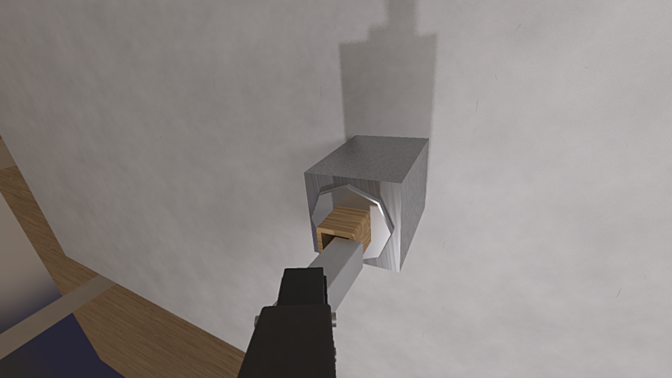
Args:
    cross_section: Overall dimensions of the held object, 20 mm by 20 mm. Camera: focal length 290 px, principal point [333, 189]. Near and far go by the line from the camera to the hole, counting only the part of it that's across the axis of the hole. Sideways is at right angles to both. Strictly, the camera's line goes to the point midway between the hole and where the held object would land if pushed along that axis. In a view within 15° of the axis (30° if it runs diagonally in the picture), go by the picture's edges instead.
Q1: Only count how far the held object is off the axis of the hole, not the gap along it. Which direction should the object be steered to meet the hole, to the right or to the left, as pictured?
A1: It should be steered to the left.
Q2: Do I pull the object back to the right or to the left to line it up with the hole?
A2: left
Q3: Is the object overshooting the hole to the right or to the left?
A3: right
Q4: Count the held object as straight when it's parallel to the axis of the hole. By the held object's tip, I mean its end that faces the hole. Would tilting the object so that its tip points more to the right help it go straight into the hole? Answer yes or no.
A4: no
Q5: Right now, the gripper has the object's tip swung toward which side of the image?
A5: Right
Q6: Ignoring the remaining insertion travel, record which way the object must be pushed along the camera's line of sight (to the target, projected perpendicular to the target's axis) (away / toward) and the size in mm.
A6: Away, 5.7 mm
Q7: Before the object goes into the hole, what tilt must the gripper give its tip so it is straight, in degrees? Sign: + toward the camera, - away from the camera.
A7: +5°
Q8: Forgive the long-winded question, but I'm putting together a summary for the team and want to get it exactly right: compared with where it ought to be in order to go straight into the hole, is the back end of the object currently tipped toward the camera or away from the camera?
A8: Toward
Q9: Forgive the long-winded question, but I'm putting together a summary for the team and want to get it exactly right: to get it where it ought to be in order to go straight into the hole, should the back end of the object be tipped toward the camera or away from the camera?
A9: Away
